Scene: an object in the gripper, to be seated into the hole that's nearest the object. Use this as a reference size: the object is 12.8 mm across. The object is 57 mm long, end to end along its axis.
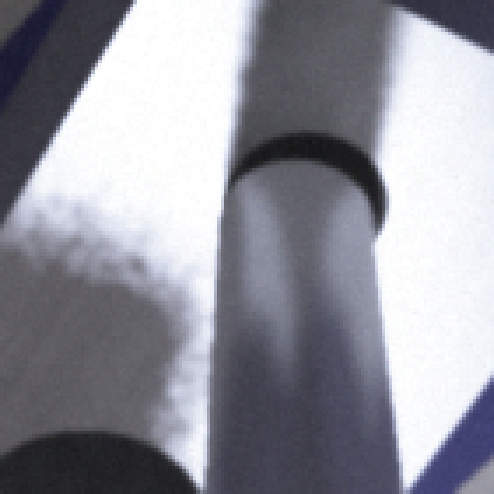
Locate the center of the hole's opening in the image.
(305, 205)
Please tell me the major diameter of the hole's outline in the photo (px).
159 px
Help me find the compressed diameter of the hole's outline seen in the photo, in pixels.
134 px
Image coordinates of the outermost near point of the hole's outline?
(300, 136)
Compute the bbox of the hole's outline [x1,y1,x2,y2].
[226, 137, 384, 271]
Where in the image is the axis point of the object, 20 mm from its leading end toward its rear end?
(302, 443)
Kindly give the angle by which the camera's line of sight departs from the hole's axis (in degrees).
39 degrees
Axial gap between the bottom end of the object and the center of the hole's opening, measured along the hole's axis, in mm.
1.7 mm
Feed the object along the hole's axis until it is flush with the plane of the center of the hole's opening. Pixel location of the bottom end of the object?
(294, 212)
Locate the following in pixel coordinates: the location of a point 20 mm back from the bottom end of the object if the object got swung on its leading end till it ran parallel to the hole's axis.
(310, 442)
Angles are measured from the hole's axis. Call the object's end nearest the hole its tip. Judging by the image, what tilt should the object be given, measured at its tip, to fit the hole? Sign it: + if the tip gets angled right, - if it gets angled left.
-2°
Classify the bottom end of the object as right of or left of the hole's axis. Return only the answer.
left
